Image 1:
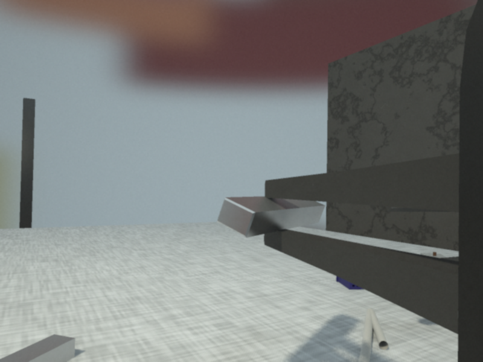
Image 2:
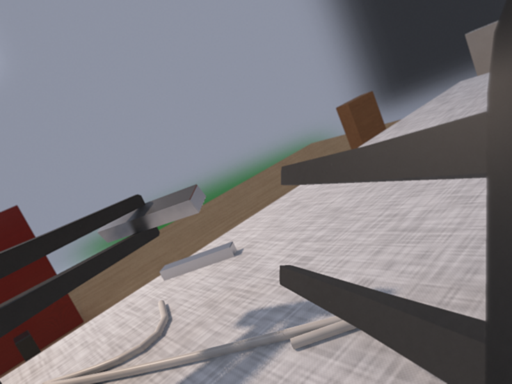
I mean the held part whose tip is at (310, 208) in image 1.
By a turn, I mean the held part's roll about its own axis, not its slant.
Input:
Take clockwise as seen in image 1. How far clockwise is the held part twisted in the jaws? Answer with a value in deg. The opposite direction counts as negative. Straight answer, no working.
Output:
21
